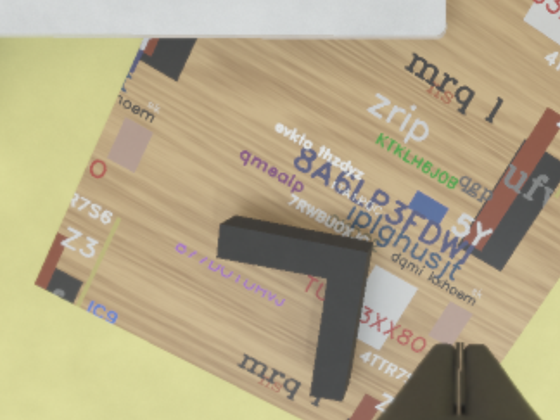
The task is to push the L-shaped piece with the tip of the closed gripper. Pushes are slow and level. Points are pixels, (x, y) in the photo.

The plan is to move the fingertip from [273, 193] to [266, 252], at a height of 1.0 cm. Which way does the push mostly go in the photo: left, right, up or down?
down

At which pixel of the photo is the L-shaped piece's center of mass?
[318, 291]

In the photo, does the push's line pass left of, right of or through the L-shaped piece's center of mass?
Left of it

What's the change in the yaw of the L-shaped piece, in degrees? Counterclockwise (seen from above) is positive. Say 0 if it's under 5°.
18
